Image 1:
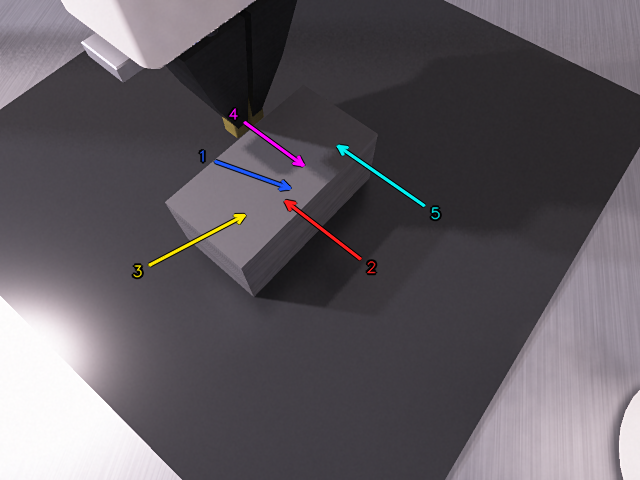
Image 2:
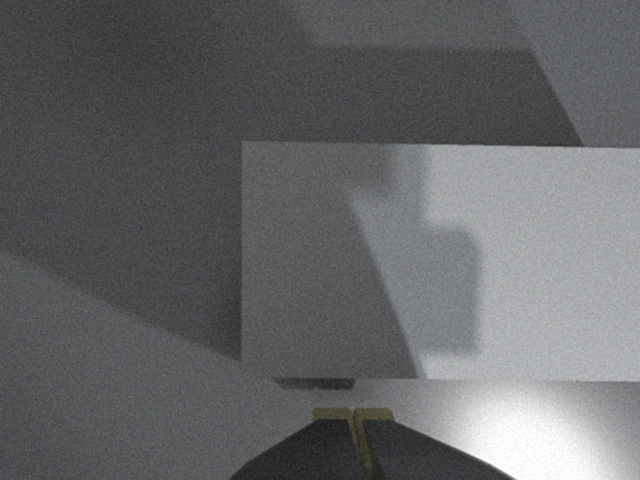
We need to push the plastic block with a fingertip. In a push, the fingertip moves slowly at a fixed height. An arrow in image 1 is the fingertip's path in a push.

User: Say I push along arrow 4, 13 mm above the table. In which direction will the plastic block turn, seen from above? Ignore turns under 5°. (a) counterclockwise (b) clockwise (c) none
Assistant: b
